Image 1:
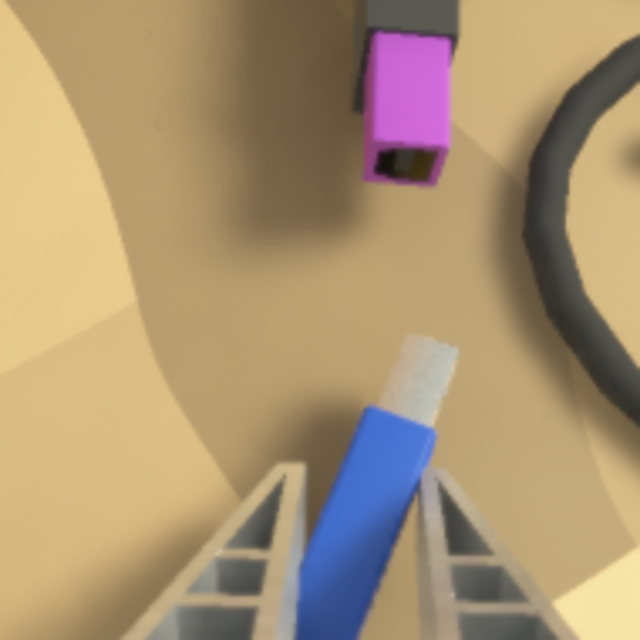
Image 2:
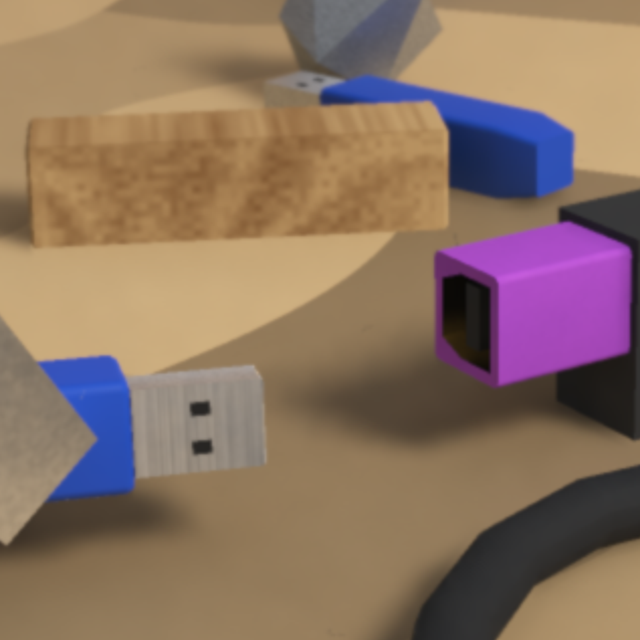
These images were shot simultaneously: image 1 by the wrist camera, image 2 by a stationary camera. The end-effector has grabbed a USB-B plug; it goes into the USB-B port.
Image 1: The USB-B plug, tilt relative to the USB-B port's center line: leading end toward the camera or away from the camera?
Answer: away

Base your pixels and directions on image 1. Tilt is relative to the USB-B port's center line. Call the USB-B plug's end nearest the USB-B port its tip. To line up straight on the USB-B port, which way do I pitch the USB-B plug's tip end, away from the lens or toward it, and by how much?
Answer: Toward the lens, 3°

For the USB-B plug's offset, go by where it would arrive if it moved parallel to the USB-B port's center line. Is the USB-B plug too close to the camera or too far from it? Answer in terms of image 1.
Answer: Too far

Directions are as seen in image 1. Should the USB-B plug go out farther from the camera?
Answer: No

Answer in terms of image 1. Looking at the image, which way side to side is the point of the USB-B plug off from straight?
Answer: Right

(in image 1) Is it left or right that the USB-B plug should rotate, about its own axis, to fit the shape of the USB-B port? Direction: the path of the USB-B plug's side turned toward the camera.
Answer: right

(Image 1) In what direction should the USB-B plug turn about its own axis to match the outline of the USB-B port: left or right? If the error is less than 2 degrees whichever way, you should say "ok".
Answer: right
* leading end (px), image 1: [431, 350]
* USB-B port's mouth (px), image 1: [404, 164]
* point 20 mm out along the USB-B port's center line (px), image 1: [402, 301]
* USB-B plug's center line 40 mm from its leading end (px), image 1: [322, 623]
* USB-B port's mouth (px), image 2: [465, 318]
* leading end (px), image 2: [257, 410]
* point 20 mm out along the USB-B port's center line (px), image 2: [287, 362]
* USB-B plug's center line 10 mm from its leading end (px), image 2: [147, 420]
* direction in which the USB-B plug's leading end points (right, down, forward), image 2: [0.98, -0.08, 0.16]
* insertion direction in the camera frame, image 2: [0.86, -0.18, 0.47]
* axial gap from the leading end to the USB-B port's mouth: 26 mm
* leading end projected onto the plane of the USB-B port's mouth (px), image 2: [493, 350]
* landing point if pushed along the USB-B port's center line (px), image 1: [434, 173]
